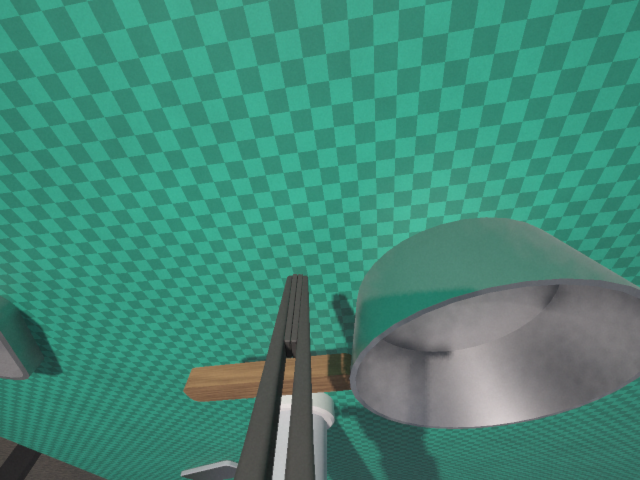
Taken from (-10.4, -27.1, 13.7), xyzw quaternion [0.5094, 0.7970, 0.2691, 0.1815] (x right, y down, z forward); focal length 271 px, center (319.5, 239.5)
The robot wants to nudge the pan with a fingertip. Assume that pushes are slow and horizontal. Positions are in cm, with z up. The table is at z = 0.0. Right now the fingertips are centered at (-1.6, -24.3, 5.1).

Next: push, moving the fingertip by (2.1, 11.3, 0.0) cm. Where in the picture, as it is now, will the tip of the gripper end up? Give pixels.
(458, 359)

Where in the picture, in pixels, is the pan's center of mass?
(455, 322)

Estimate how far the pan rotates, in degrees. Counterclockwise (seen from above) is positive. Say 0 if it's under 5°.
0
